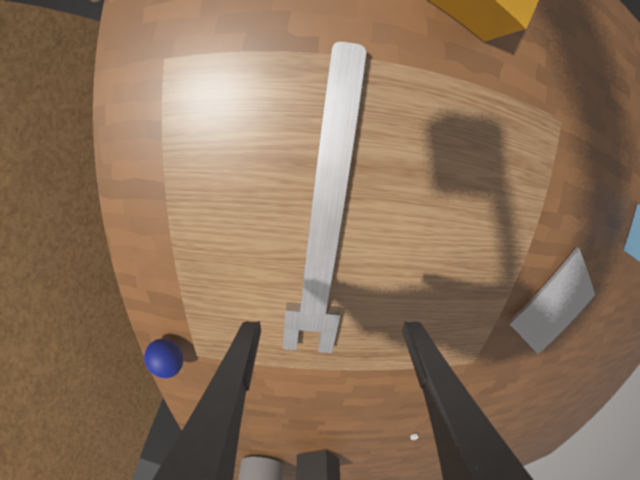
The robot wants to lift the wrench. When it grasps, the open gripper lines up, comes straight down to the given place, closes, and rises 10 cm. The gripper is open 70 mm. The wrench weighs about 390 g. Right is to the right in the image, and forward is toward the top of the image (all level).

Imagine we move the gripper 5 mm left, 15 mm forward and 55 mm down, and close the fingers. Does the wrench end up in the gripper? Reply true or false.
false
